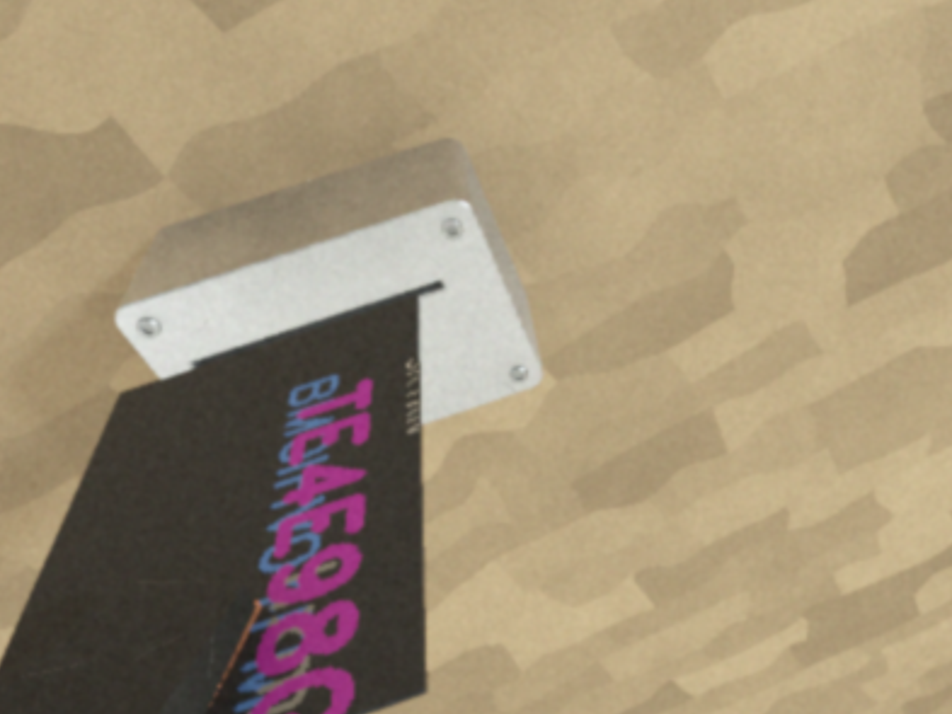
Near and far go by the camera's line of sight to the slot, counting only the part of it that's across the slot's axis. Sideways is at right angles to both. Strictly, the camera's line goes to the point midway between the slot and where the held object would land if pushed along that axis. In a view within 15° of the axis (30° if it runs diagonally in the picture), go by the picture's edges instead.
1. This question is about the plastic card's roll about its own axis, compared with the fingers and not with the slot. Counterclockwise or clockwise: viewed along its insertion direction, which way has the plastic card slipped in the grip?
It has slipped counterclockwise in the grip.
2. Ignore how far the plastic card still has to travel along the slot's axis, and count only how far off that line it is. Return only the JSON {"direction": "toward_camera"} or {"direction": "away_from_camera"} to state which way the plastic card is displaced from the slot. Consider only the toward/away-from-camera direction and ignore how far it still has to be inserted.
{"direction": "toward_camera"}
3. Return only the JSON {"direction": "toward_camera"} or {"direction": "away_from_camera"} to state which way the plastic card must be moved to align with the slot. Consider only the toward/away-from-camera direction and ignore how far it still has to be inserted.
{"direction": "away_from_camera"}
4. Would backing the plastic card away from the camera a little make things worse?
No
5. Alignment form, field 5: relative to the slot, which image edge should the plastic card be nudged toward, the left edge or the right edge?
Right edge
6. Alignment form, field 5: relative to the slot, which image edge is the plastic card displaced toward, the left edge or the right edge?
Left edge
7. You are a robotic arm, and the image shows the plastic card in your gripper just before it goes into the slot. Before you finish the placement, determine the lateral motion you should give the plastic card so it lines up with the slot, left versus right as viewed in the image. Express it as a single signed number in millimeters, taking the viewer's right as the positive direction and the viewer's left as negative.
+7.5 mm
